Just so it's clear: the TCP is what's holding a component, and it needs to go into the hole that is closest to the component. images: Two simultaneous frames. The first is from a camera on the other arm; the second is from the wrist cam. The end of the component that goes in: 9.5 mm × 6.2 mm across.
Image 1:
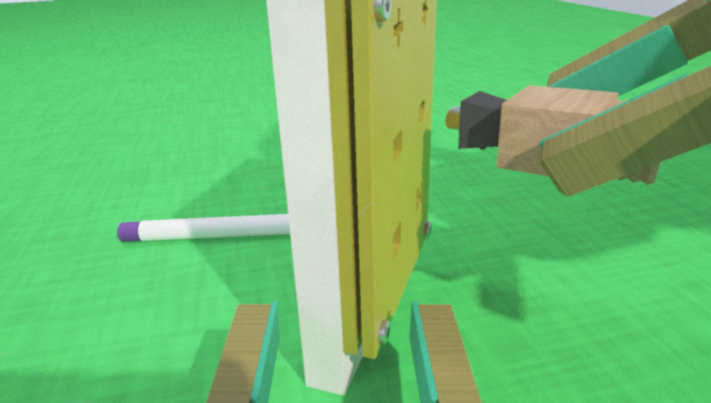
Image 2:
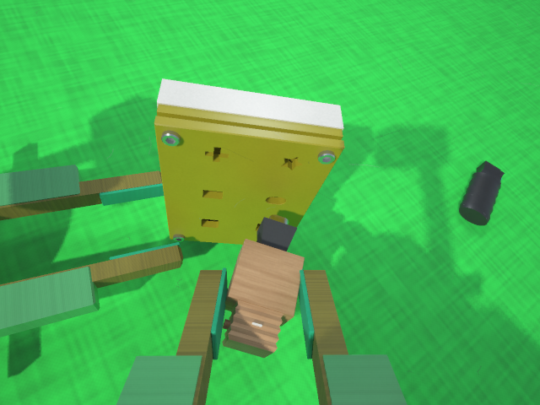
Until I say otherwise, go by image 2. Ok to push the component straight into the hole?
No. Tilt the component's back end 13° right and 5° to the far side, pivoting on its leading end. Turn it 3° counterclockwise, as seen from its back end. Move the component 1.3 mm left and 1.8 mm to the near side. Then guide it straight in.

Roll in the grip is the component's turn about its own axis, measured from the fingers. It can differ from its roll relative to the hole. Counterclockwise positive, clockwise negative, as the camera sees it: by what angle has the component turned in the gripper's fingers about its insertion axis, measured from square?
-13°
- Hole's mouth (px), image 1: (421, 112)
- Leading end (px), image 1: (451, 117)
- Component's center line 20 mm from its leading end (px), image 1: (515, 125)
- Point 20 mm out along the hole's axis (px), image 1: (487, 116)
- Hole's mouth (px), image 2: (275, 200)
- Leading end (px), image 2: (279, 219)
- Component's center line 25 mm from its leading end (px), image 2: (267, 267)
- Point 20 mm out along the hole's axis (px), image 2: (276, 239)
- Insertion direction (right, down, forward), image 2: [-0.01, -0.86, 0.51]
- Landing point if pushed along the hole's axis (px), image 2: (278, 202)
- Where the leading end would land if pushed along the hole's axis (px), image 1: (422, 115)

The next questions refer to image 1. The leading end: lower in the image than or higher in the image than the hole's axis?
Lower

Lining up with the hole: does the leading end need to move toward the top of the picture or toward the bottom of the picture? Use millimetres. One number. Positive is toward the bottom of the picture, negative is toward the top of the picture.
-0.9
